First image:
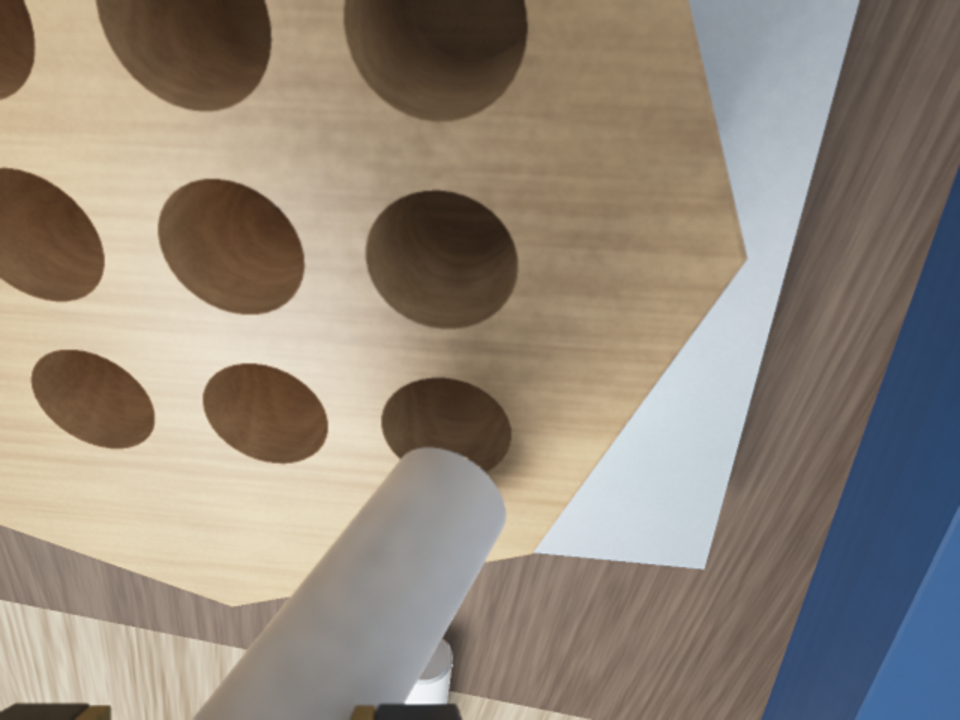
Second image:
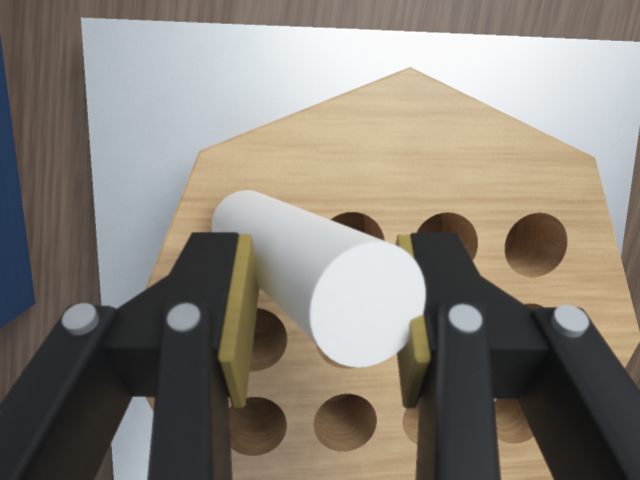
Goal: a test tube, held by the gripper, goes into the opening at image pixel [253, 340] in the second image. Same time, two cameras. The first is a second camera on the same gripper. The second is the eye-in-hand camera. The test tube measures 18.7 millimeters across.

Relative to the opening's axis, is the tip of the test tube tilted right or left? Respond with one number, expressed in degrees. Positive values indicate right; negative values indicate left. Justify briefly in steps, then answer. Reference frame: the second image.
Tip at (245, 224)
50 mm back along its center line: (317, 271)
If it were straight, that would be at (232, 272)
The difference has a component of 84.8 px right
At about 5.71 px/mm, that's 84.8 / 5.71 = 14.9 mm
Its tail end leans asin(14.9 / 50) = 17° that way, so its tip points left
=> -17
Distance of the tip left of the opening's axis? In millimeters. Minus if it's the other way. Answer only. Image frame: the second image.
6.4
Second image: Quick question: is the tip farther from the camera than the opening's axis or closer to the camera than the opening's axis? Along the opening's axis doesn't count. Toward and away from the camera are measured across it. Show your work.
The second image: tip at (245, 224), opening at (253, 340)
The first image: tip at (452, 493), opening at (441, 263)
Let g be the gap along the axis, d the offset away from the second image's camera, and s the offset to the right in the second image
s ≈ -6.4 mm
In the second image it looks -30.5 mm out along the axis: 0.39 g + 0.92 d + 0.05 s = -30.5
In the first image it looks 31.9 mm out along the axis: 0.49 g - 0.86 d + 0.17 s = 31.9
Solving: g = 5.6 mm, d = -35.2 mm
=> Closer
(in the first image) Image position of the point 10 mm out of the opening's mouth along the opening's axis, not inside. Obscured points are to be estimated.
(427, 302)
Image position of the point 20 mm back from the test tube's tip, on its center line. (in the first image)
(384, 592)
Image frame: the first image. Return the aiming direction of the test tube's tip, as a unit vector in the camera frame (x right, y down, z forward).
[0.41, -0.51, 0.75]
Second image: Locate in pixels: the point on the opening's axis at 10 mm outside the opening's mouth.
(252, 354)
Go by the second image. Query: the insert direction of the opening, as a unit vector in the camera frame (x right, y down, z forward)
[-0.10, -0.20, 0.98]
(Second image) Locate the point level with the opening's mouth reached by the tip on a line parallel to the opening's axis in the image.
(246, 221)
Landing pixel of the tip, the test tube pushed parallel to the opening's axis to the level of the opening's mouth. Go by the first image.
(457, 467)
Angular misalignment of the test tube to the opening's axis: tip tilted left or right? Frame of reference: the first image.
Right
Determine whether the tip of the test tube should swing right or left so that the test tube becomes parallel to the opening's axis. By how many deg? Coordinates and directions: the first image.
17° left
